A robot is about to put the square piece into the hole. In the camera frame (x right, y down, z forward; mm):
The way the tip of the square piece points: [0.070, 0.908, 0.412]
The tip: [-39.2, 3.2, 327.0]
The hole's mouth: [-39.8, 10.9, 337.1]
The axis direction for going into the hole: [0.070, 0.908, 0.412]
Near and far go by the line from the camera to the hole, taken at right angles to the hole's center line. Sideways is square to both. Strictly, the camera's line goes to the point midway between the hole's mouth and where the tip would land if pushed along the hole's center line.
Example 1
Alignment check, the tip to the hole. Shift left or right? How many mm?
left, 0.4 mm
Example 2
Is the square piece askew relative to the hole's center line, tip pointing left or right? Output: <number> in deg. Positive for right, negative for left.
0
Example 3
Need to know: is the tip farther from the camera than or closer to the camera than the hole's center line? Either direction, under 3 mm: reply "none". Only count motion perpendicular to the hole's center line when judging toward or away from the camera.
closer
